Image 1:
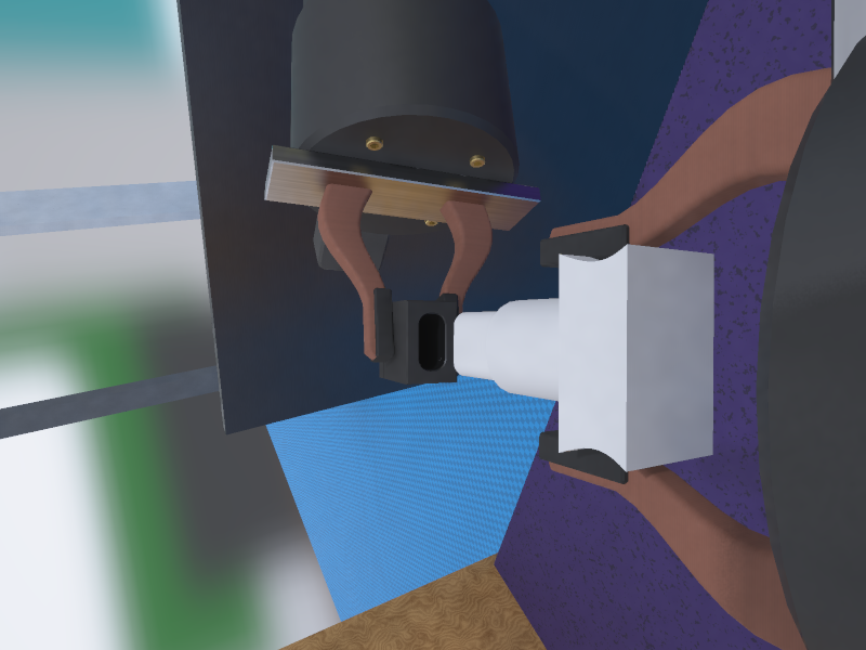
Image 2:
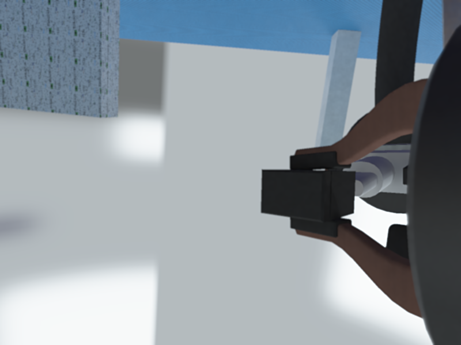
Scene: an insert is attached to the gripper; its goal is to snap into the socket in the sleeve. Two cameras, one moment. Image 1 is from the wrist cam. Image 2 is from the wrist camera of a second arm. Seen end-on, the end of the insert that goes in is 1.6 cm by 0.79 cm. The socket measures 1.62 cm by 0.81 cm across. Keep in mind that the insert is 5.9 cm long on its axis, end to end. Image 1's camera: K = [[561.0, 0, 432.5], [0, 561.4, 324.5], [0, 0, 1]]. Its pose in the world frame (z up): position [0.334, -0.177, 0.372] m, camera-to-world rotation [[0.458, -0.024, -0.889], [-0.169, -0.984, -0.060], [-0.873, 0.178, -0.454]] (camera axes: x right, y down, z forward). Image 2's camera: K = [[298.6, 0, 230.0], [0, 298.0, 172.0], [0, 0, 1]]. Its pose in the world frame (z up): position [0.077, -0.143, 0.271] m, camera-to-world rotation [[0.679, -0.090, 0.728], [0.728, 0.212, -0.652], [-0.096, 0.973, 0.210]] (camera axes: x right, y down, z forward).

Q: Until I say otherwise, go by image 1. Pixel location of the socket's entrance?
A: (432, 342)
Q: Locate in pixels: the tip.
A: (466, 343)
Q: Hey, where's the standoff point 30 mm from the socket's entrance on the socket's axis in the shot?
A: (479, 344)
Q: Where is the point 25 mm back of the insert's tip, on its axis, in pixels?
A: (532, 347)
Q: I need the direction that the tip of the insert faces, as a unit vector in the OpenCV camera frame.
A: [-0.52, 0.00, 0.86]
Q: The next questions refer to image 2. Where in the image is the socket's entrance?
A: (324, 190)
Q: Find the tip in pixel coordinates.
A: (345, 187)
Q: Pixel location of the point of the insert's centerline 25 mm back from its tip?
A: (363, 178)
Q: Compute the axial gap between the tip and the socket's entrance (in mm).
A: 22 mm
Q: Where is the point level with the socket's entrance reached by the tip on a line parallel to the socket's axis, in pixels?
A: (324, 189)
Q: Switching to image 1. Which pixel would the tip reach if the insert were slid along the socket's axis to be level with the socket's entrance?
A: (432, 342)
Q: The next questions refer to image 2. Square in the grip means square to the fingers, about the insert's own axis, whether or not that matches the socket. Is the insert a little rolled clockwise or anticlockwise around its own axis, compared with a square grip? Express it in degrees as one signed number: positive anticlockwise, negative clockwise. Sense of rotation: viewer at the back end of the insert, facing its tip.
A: 0.0
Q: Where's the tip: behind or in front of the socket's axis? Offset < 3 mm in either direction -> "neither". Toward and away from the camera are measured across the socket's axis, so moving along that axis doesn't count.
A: neither
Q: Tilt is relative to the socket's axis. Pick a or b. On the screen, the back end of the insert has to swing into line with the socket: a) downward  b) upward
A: a
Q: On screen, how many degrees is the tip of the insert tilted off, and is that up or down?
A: 9.0°, down
